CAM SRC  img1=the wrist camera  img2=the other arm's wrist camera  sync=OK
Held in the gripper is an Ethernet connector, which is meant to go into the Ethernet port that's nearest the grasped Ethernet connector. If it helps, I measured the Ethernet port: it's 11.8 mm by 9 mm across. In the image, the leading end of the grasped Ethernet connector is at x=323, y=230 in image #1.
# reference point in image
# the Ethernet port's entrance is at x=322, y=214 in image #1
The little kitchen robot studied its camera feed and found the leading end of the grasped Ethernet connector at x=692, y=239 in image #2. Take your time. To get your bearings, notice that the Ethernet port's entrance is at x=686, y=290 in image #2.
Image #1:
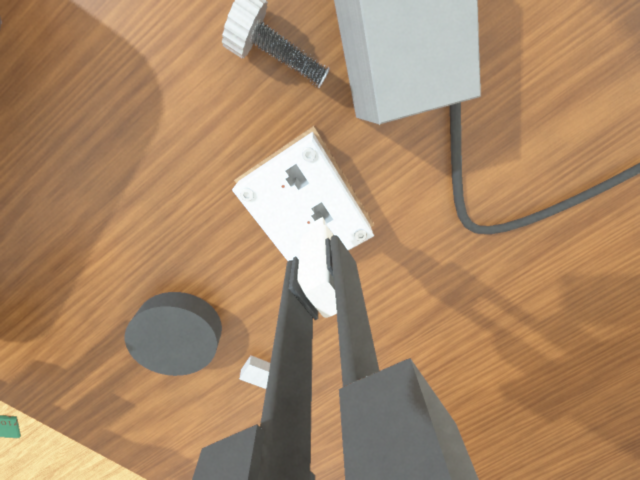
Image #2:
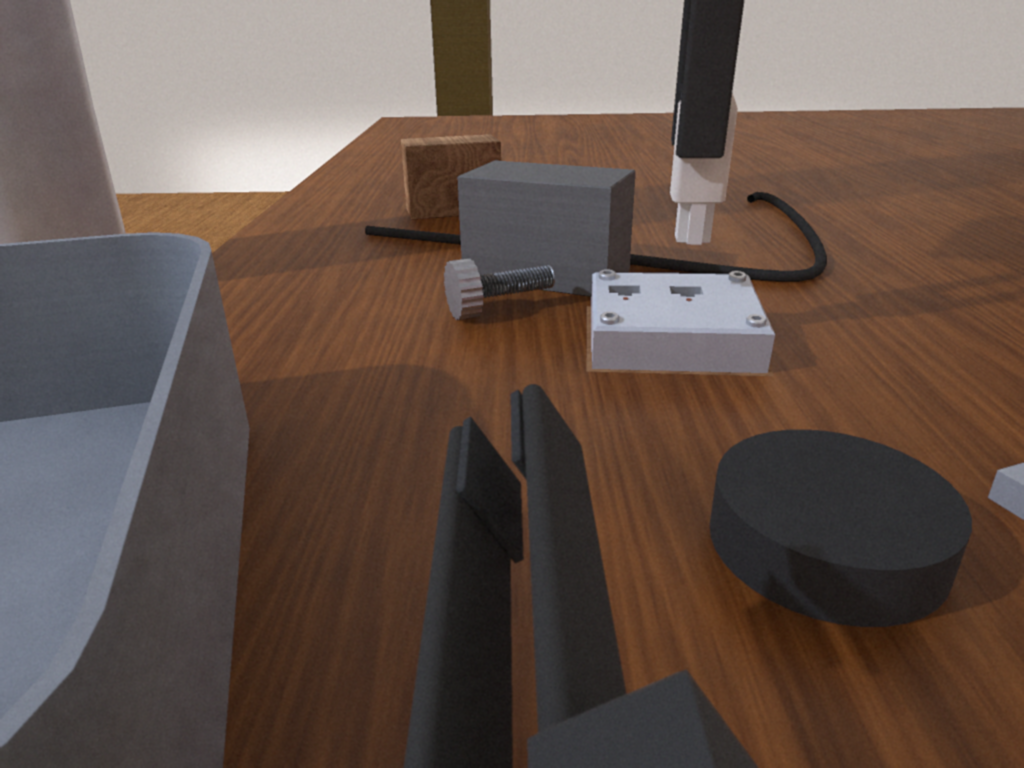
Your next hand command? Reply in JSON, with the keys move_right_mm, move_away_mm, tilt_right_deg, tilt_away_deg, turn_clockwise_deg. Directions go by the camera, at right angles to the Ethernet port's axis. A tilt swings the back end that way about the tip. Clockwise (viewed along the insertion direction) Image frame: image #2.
{"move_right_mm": 0.0, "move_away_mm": 0.0, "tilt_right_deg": 0, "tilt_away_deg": 0, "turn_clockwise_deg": 0}
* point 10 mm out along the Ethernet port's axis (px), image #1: x=322, y=221
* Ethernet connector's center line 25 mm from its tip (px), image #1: x=324, y=258
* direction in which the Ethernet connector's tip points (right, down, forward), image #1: [-0.01, -0.45, 0.89]
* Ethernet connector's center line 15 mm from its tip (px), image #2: x=697, y=198
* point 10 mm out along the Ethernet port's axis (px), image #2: x=689, y=265
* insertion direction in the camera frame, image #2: [0.02, 0.84, 0.54]
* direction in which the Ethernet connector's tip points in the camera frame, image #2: [0.02, 0.84, 0.54]
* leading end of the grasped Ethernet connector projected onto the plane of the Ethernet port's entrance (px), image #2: x=686, y=290
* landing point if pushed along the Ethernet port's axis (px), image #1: x=322, y=214

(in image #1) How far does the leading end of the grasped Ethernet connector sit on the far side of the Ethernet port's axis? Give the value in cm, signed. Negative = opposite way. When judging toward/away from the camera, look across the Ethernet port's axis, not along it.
0.0
